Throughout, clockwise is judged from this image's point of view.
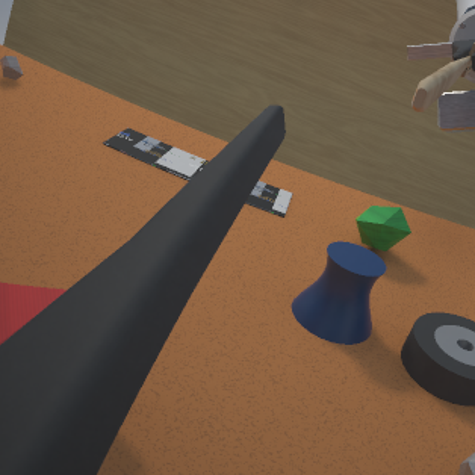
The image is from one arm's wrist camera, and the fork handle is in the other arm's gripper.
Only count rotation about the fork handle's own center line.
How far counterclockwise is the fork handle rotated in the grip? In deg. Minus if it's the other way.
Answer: -27

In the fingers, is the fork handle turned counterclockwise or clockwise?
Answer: Clockwise

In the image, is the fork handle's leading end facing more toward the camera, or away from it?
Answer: Toward
